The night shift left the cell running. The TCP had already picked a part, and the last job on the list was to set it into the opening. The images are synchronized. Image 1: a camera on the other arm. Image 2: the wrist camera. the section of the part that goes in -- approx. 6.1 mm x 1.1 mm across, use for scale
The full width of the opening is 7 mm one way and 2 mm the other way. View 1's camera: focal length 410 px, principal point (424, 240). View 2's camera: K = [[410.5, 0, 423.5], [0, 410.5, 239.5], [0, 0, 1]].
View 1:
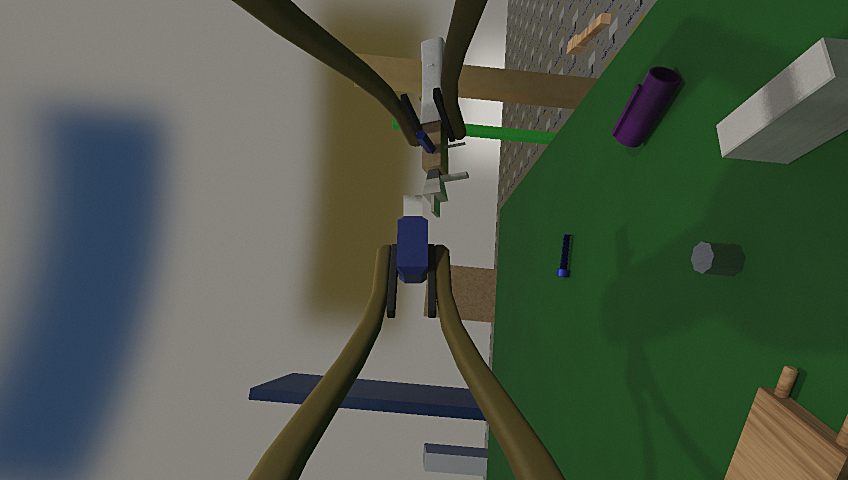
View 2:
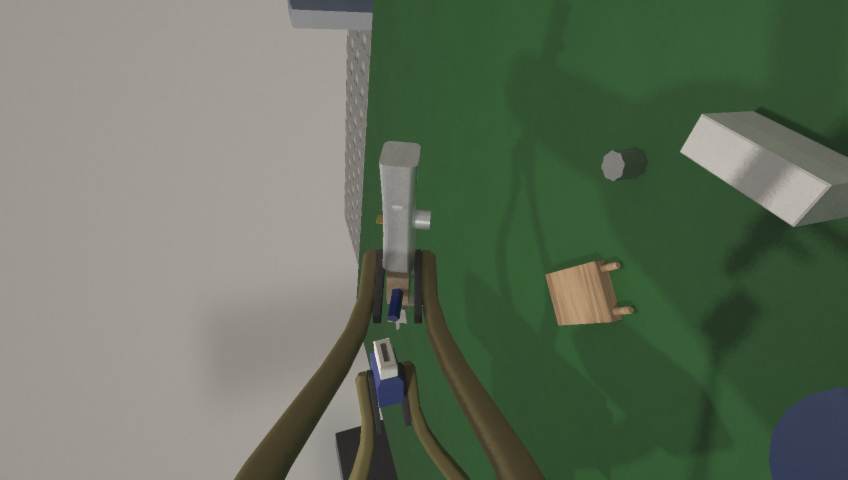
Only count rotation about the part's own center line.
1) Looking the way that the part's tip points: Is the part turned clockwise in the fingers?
yes
